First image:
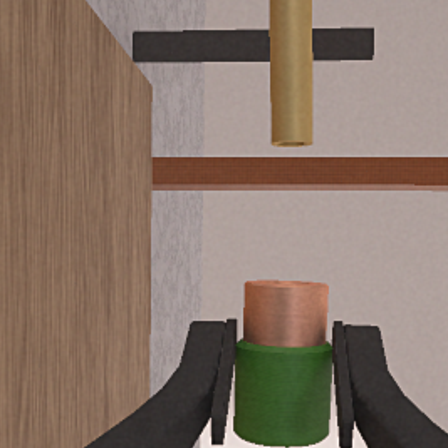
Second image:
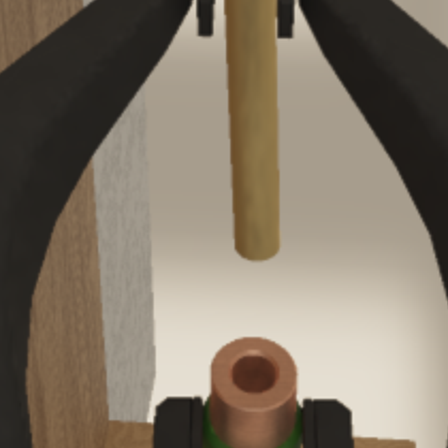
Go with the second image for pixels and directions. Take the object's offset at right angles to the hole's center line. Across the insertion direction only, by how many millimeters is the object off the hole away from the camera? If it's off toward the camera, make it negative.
+4.5 mm

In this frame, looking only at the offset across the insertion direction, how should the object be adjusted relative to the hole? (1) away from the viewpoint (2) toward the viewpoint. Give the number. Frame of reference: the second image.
2

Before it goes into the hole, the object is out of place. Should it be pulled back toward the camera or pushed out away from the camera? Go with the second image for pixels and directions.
Pulled back

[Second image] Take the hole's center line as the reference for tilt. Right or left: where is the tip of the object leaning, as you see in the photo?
right

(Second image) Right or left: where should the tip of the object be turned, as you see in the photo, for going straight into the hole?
left
